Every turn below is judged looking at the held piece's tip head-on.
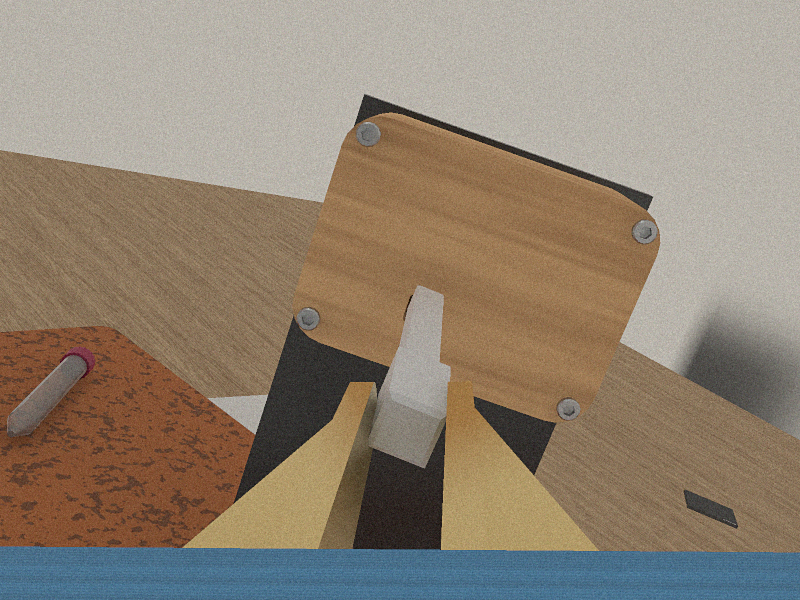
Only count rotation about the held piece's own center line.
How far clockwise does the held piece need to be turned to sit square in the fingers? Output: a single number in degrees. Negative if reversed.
24
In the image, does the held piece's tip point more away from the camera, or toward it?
away
